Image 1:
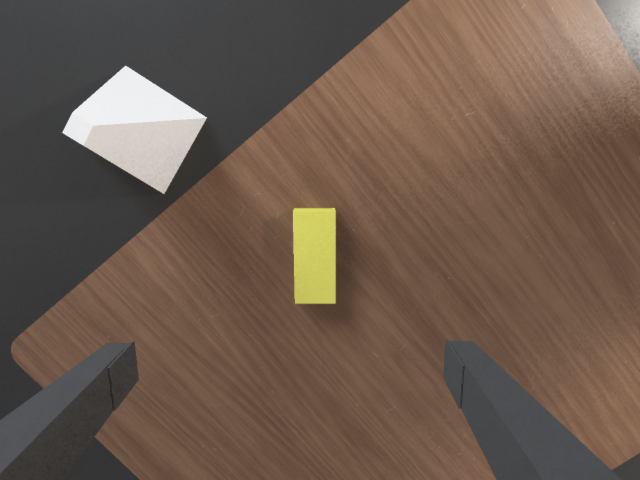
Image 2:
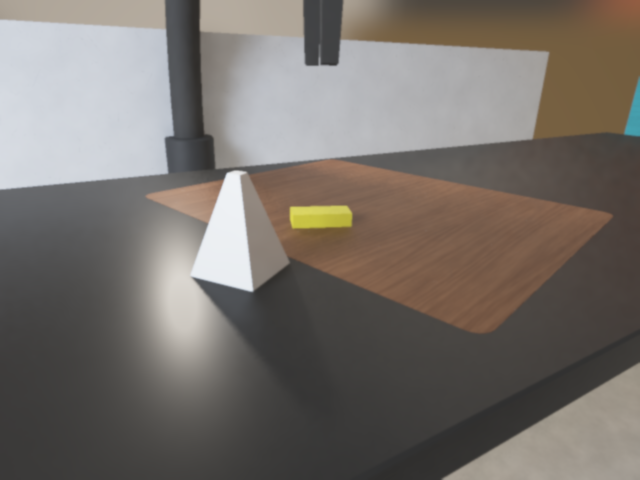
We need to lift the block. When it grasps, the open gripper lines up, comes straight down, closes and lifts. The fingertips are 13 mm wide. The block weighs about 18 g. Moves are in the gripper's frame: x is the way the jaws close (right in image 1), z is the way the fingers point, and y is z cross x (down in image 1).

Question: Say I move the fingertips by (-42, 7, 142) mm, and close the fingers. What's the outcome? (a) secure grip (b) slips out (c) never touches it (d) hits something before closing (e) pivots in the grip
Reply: d

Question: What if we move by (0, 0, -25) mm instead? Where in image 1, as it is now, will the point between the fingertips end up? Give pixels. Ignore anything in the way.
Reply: (283, 407)

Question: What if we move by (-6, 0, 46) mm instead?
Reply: (284, 304)

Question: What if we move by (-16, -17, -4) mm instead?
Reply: (232, 311)

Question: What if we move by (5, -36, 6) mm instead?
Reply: (306, 240)

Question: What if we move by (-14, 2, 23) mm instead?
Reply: (255, 331)

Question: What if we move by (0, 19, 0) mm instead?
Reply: (291, 412)

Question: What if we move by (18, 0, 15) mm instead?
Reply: (347, 338)

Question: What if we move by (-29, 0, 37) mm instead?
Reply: (222, 313)
